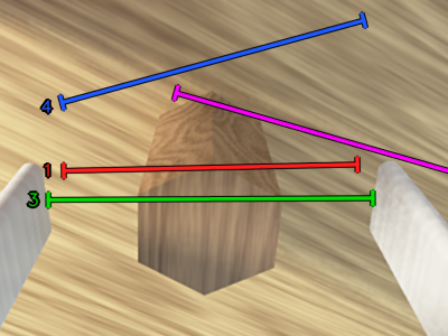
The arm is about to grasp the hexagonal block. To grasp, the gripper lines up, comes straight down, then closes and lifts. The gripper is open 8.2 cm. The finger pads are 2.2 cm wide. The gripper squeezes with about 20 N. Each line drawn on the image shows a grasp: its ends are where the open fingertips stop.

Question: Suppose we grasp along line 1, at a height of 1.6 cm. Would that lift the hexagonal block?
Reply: Yes.
